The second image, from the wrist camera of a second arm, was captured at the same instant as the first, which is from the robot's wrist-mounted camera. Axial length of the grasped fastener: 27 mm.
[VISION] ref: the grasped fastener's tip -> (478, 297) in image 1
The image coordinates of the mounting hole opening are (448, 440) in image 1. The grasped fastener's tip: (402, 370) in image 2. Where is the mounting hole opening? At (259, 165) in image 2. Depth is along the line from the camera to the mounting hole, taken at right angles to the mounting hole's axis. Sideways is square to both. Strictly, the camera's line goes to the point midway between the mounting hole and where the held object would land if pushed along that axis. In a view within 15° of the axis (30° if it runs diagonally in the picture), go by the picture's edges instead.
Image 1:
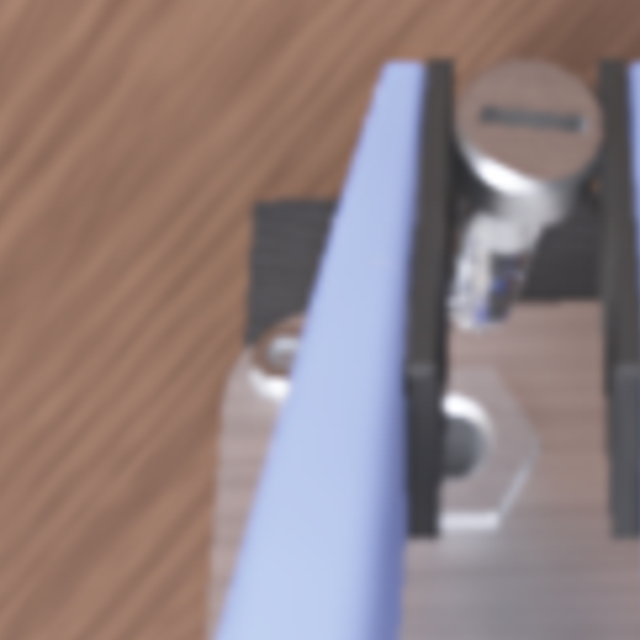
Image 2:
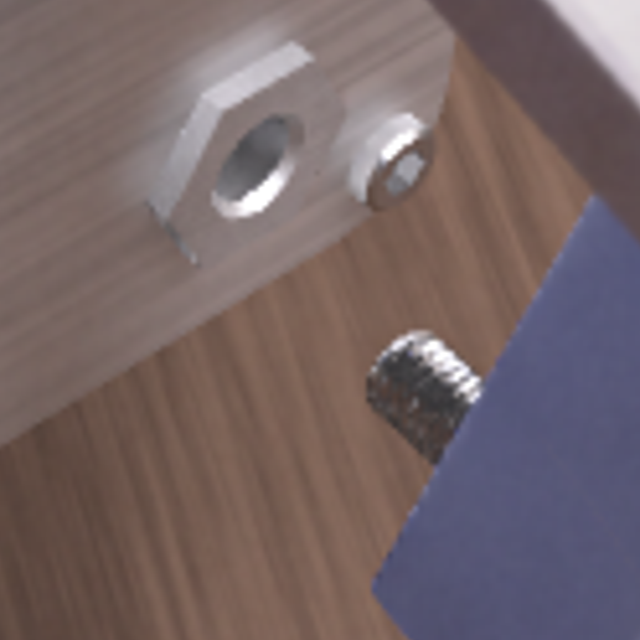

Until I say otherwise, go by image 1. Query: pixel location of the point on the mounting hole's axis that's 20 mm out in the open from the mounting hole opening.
(443, 310)
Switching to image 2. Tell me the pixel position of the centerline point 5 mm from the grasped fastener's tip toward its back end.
(452, 417)
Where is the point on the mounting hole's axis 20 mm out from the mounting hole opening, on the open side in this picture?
(493, 344)
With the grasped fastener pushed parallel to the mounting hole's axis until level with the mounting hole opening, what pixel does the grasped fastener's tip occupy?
(222, 229)
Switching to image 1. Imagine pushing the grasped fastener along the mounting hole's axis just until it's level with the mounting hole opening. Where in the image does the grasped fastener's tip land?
(481, 399)
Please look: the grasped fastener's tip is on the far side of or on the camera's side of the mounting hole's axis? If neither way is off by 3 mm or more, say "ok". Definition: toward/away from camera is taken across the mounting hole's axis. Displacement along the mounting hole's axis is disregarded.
far side
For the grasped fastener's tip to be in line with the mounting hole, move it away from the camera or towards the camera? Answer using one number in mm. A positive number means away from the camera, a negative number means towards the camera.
-4
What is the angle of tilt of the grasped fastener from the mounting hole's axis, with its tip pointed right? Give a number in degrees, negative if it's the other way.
-9.1
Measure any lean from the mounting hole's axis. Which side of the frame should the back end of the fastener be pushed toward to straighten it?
Left
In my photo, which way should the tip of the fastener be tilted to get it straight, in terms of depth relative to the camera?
Toward the camera
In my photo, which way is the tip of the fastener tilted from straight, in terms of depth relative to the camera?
Away from the camera
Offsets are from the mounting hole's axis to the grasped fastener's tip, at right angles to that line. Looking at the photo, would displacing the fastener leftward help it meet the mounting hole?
Yes
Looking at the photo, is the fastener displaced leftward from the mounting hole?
No
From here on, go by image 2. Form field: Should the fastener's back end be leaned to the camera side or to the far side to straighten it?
The back end should be leaned 9.5° to the far side.
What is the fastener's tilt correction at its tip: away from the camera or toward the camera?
The tip needs 9.5° toward the camera.
